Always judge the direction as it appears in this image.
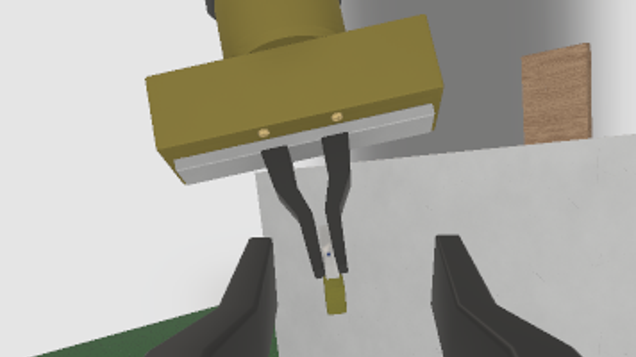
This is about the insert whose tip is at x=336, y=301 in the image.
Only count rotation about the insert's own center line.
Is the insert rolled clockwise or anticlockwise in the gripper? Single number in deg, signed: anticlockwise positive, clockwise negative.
-6

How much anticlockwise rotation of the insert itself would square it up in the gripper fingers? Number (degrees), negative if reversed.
6
